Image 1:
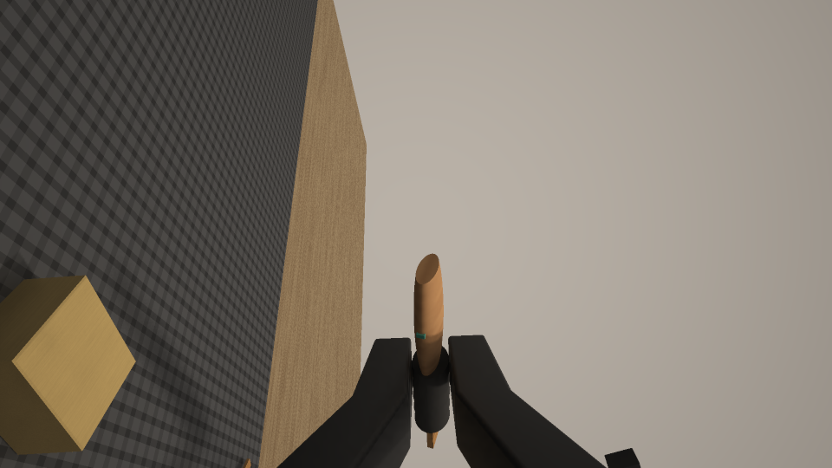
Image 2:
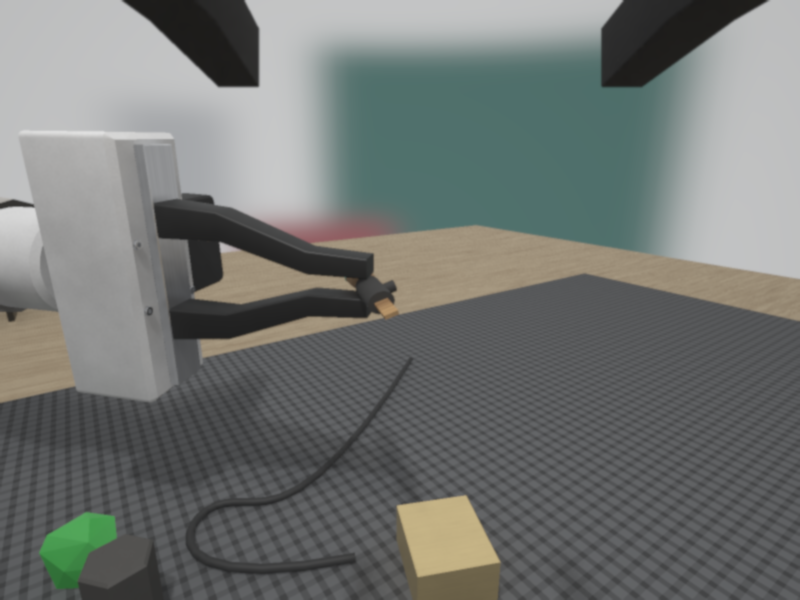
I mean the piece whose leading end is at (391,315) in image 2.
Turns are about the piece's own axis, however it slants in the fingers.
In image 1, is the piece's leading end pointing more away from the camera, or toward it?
away
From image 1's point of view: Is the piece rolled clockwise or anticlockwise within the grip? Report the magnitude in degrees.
clockwise, 18°
